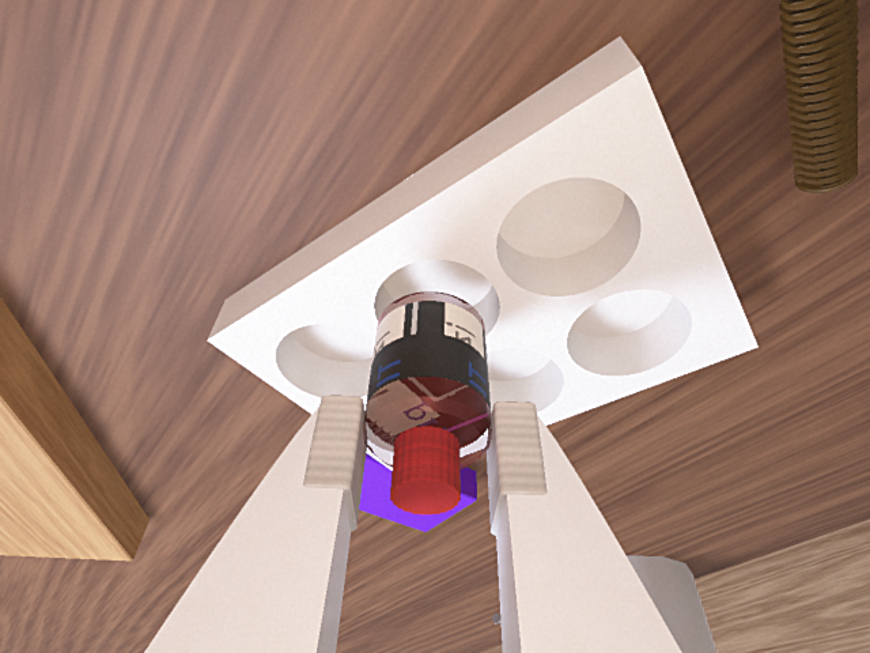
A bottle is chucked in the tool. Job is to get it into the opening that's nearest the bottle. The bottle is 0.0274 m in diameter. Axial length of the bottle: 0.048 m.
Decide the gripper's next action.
It's lined up and straight, so guide it straight in.

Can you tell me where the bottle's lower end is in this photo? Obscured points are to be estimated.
(431, 327)

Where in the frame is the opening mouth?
(436, 310)

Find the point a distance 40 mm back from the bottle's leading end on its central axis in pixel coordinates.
(426, 463)

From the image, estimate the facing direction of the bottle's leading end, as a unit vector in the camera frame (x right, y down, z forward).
[0.02, -0.71, 0.71]

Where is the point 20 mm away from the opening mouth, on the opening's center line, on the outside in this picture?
(435, 366)

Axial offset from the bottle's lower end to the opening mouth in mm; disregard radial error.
6.7 mm

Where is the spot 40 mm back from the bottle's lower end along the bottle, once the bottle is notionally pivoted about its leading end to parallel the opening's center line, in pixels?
(426, 464)

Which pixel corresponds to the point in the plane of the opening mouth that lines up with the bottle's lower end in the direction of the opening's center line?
(431, 310)
